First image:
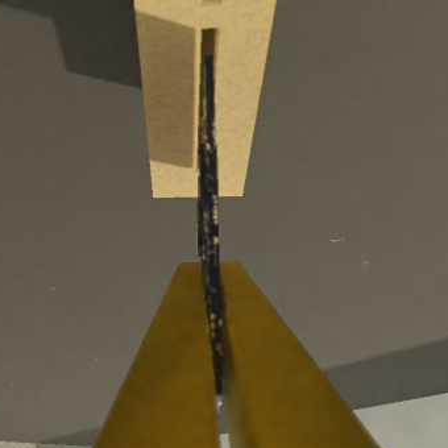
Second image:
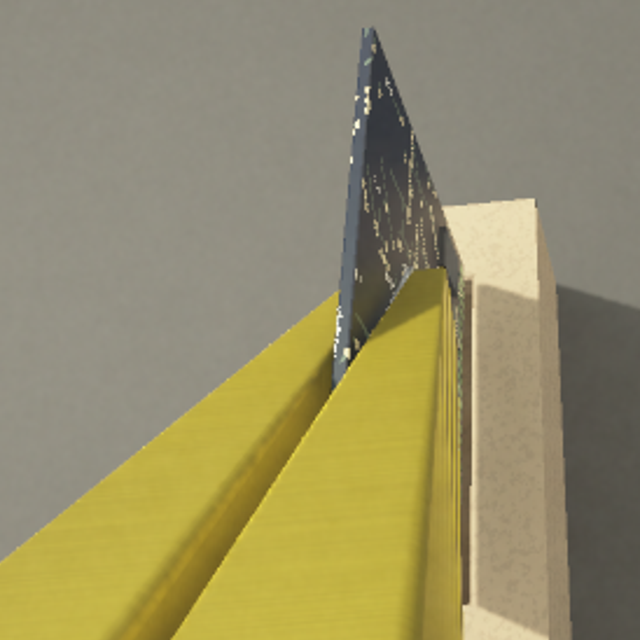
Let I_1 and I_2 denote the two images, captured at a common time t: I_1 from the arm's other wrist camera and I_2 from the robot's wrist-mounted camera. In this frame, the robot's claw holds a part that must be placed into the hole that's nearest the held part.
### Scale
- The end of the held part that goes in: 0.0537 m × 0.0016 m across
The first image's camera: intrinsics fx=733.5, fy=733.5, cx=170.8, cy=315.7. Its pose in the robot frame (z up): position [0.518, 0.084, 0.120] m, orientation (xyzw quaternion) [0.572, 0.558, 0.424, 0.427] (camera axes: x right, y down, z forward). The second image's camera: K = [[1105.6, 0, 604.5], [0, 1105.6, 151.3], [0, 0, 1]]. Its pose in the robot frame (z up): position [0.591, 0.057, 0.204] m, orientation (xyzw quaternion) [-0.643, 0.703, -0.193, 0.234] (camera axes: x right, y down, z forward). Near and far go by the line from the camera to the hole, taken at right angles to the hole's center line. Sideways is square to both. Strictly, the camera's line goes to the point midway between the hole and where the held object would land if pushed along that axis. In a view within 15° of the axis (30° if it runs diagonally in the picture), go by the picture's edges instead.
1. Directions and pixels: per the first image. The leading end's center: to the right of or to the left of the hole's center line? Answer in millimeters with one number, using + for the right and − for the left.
0.0
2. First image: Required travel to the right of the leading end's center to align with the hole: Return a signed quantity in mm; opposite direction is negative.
0.0
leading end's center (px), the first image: (205, 130)
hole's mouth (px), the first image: (204, 111)
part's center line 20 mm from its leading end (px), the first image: (207, 216)
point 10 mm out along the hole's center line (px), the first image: (205, 153)
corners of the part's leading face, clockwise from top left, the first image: (204, 57), (213, 57), (205, 184), (199, 184)
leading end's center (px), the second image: (457, 413)
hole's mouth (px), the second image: (462, 426)
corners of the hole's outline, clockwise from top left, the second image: (456, 279), (472, 277), (469, 603), (451, 604)
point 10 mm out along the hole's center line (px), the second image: (450, 403)
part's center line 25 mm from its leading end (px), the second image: (423, 345)
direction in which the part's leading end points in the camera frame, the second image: [0.08, 0.58, 0.81]
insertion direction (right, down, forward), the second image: [0.08, 0.57, 0.82]
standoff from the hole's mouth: 4.3 mm
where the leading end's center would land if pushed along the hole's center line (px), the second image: (462, 423)
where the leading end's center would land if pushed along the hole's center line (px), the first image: (205, 113)
